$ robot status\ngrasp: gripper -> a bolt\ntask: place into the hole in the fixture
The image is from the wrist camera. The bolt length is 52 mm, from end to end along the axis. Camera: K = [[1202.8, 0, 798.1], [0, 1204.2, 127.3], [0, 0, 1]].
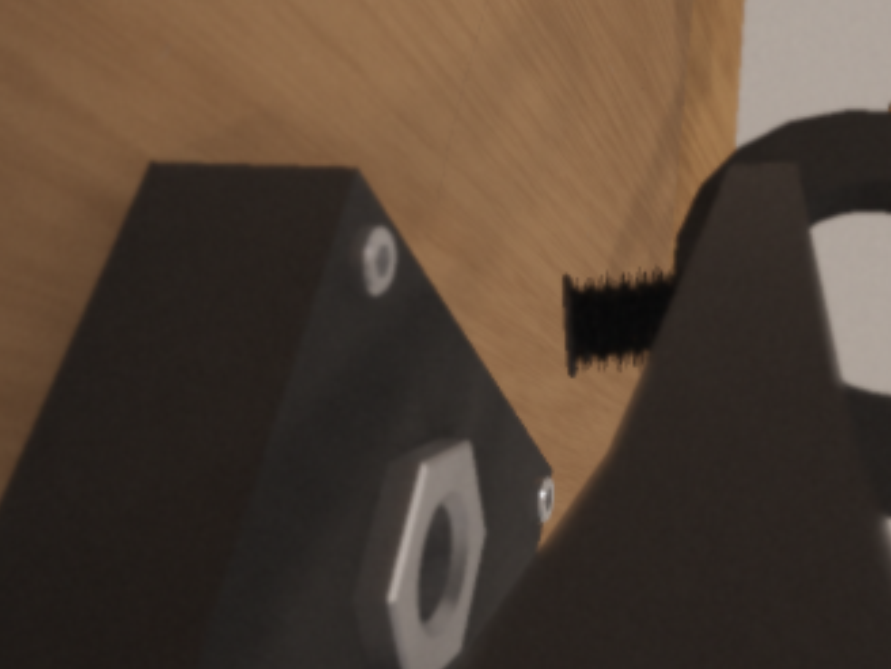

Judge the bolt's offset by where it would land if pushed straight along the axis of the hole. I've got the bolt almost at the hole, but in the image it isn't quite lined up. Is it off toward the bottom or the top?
top
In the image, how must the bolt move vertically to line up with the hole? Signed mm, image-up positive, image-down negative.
-21.5 mm
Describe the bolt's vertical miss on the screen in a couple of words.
Too far up
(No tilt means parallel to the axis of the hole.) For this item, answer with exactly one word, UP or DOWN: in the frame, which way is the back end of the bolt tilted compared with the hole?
UP
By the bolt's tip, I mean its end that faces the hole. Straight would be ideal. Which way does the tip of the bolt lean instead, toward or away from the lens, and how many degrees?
Toward the lens, 13°
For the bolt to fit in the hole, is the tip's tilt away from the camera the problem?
No
